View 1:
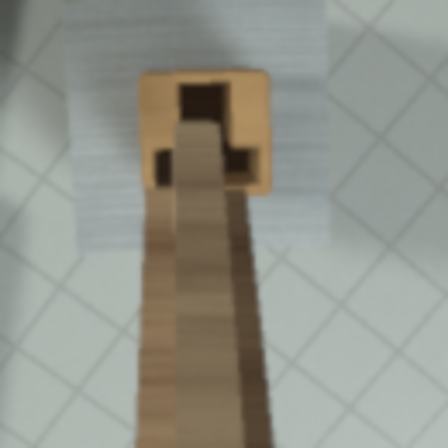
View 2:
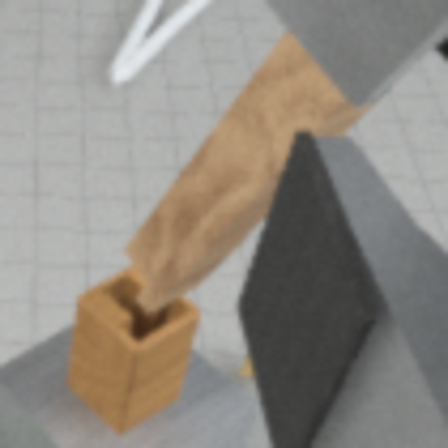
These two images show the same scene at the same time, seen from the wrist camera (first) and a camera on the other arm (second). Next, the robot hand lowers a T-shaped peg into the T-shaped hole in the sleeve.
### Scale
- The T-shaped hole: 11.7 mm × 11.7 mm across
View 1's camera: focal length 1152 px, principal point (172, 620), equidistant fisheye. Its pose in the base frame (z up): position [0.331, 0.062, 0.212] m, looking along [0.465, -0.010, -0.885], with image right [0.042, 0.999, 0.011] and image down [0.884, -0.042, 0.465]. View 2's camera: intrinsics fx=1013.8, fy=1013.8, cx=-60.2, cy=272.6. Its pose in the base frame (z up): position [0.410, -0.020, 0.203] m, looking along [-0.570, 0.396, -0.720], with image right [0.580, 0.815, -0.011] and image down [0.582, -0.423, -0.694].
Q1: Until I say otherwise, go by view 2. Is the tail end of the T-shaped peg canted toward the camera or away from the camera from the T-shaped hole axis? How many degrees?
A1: 14 degrees toward

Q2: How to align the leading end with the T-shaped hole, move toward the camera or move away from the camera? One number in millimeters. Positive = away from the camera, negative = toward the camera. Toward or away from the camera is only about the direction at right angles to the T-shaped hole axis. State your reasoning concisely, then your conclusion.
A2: Leading end at (153, 272), T-shaped hole at (139, 303)
Gap along the axis ≈ 10.2 mm
Pushed straight in, it lands at (144, 318)
Its miss has a component of 13.4 px toward the camera
Scale that way ≈ 4.67 px/mm
Offset = 13.4 / 4.67 = 2.9 mm
Answer: 2.9

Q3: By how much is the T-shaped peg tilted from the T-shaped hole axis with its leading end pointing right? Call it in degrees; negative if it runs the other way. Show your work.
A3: Leading end at (153, 272)
30 mm back along its center line: (242, 166)
If it were straight, that would be at (186, 108)
The difference has a component of 64.8 px right
At about 8.23 px/mm, that's 64.8 / 8.23 = 7.9 mm
Its tail end leans asin(7.9 / 30) = 15° that way, so its leading end points left
Answer: -15

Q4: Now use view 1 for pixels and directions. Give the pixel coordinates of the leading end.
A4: (196, 167)

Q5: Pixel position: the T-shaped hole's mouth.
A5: (206, 134)

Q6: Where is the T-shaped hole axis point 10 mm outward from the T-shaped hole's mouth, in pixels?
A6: (209, 140)

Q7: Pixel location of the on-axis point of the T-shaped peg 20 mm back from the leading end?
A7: (200, 268)

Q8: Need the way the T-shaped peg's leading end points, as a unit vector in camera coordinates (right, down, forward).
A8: [0.00, -0.75, 0.66]

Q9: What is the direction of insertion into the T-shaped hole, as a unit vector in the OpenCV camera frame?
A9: [-0.01, -0.47, 0.89]

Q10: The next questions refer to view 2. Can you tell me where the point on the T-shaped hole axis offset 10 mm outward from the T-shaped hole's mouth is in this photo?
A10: (147, 258)

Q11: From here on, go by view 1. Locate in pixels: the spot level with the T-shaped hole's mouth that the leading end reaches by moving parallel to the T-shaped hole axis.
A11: (193, 159)
